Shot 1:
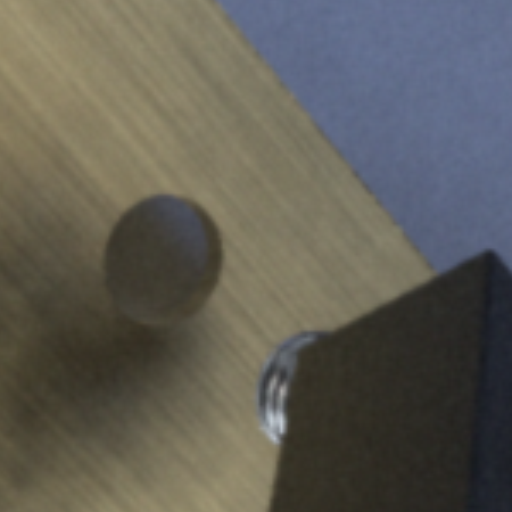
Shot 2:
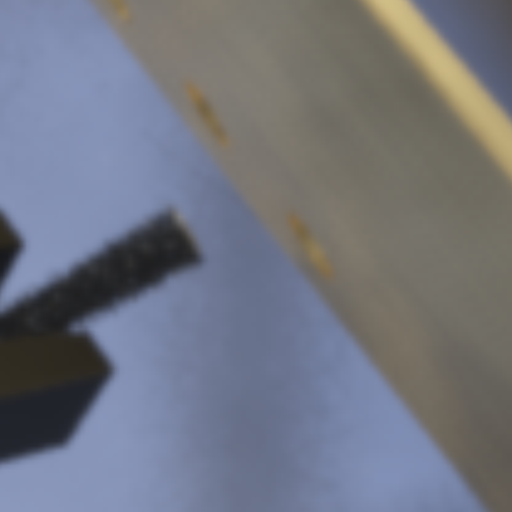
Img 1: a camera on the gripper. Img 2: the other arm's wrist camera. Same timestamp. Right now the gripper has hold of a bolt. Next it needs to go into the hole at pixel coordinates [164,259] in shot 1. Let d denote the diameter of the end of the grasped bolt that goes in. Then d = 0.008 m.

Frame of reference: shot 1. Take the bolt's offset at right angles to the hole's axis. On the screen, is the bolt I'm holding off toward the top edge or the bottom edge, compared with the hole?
bottom
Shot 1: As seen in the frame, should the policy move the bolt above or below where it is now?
Above
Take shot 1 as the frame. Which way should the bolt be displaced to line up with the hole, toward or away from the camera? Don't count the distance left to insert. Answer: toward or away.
toward
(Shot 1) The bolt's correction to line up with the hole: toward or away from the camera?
Toward
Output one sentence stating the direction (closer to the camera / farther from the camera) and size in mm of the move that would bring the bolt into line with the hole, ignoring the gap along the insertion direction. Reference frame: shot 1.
Move it 6.8 mm closer to the camera.
